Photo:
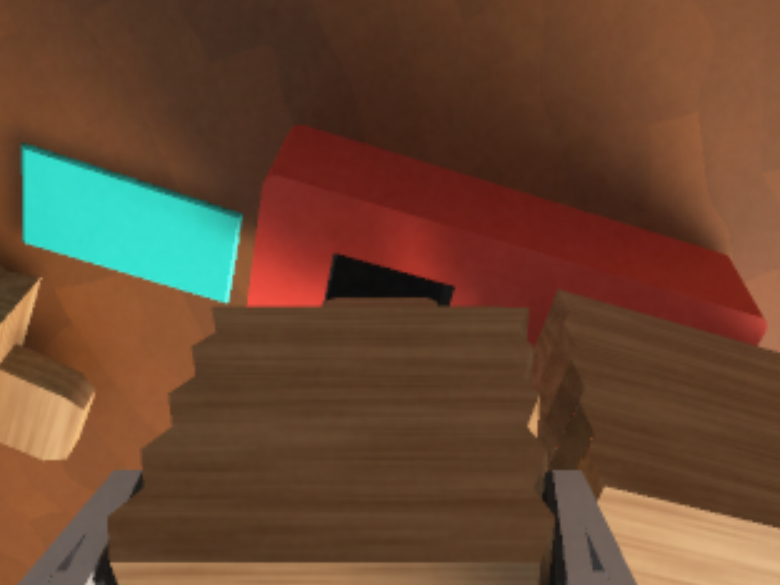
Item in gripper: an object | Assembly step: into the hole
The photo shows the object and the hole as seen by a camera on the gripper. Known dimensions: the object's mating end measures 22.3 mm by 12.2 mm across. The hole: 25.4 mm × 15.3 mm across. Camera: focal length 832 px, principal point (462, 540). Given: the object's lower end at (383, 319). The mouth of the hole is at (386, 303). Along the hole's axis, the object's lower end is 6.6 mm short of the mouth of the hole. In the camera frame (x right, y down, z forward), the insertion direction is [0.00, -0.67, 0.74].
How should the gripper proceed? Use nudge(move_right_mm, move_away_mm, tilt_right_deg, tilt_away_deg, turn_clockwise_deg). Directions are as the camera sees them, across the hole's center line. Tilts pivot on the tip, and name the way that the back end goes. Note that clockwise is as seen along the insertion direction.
nudge(0.2, -0.3, 0, 0, 16)
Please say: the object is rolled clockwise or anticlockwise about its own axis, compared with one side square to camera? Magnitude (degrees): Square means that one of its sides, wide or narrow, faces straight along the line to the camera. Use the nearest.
Anticlockwise, 11.6°
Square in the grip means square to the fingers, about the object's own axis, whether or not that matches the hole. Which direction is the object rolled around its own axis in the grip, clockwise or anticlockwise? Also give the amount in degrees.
0.0°
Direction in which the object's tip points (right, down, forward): [0.00, -0.67, 0.74]
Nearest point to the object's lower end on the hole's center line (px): (384, 318)
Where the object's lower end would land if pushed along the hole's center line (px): (385, 304)
